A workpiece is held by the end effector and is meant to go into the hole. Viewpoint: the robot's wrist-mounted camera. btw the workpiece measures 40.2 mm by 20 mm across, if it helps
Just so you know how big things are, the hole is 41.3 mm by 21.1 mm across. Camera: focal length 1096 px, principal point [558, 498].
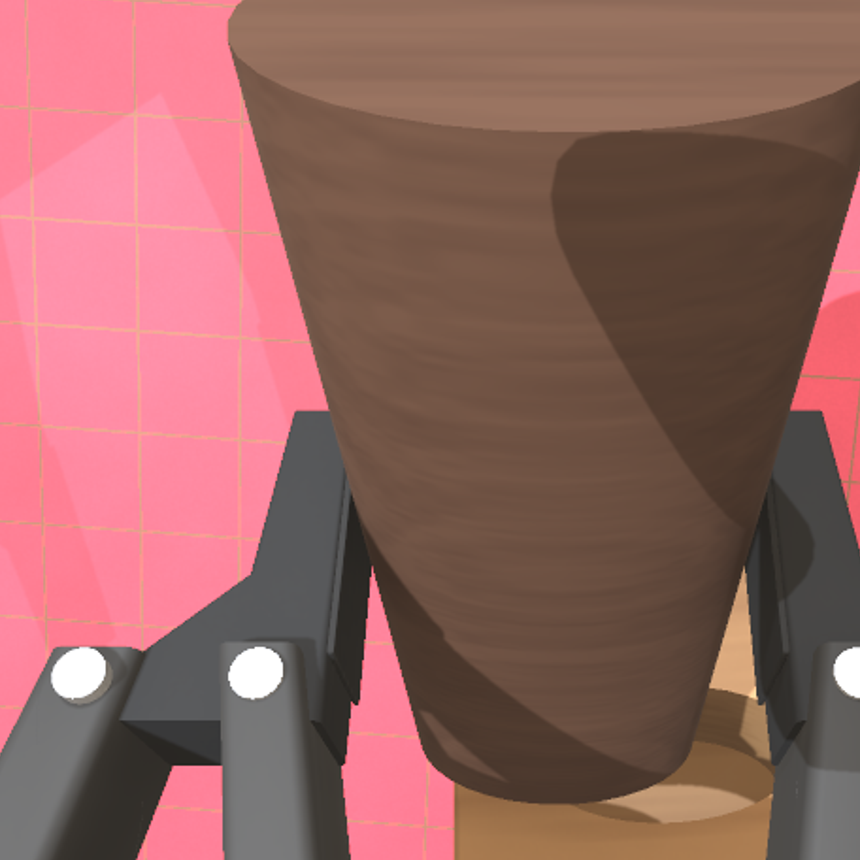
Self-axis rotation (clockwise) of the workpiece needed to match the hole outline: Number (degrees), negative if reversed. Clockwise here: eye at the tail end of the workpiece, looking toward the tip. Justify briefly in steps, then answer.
Across its tip, its midline runs from [423, 737] to [689, 738]
Matched to the hole, that would run from [423, 742] to [688, 733]
So it's rolled about 2° clockwise
So: -2

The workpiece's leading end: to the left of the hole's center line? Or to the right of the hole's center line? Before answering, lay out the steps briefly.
Tip at [556, 737], hole at [668, 752]
Gap along the axis ≈ 9.6 mm
Pushed straight in, it lands at [561, 753]
Its miss has a component of 106.7 px to the left
Scale that way ≈ 6.44 px/mm
Offset = 106.7 / 6.44 = 16.6 mm
So: left

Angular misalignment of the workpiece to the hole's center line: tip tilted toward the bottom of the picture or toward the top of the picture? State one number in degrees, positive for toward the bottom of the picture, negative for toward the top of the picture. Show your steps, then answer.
Tip at [556, 737]
50 mm back along its center line: [557, 569]
If it were straight, that would be at [519, 620]
The difference has a component of 51.3 px toward the top of the picture
At about 8.58 px/mm, that's 51.3 / 8.58 = 6.0 mm
Its tail end leans asin(6.0 / 50) = 7° that way, so its tip points toward the bottom of the picture
So: 7
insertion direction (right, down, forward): [0.08, 0.45, 0.89]
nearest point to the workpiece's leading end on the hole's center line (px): [668, 737]
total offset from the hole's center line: 16.6 mm
